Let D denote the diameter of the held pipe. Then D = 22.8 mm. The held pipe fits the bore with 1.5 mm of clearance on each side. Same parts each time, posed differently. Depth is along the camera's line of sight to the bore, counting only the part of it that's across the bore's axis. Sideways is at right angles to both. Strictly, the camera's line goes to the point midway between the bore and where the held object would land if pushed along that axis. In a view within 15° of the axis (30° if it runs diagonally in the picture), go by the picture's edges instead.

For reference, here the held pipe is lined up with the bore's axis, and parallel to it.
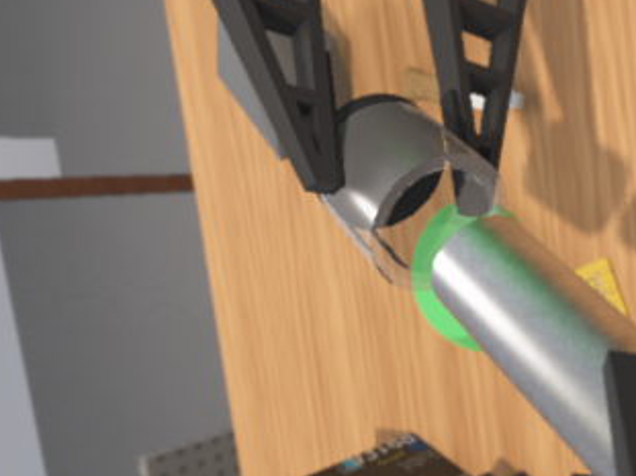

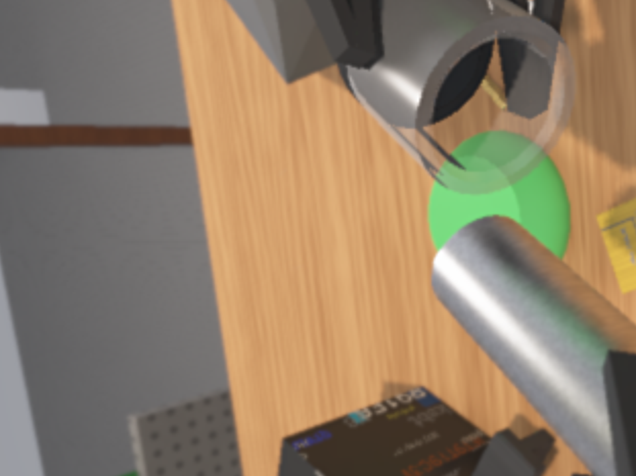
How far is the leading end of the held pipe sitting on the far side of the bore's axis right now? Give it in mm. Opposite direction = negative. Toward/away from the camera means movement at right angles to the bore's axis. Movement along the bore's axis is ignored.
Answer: 21

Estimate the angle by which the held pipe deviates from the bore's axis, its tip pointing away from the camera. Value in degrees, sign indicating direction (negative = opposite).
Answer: 2
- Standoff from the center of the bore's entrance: 3 mm

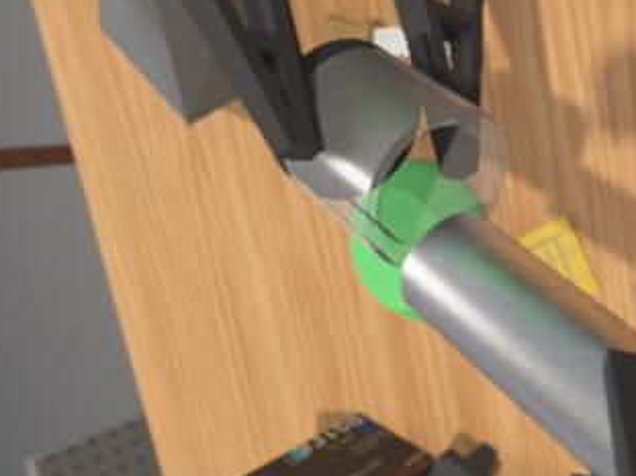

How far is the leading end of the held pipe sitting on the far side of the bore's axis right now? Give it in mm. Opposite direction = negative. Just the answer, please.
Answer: 7

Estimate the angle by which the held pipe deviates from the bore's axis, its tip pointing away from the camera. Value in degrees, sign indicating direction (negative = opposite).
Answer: 0
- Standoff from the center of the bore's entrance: 6 mm

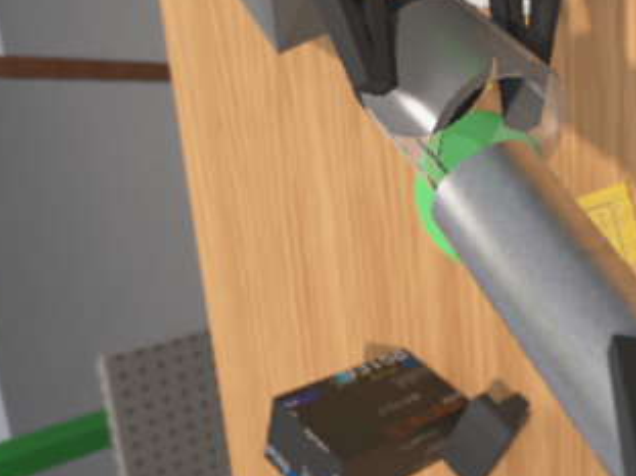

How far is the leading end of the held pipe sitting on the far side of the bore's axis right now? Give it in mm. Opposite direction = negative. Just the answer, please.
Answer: -9

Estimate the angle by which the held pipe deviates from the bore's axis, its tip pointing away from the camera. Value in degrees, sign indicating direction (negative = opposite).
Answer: -8
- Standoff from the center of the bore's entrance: 14 mm
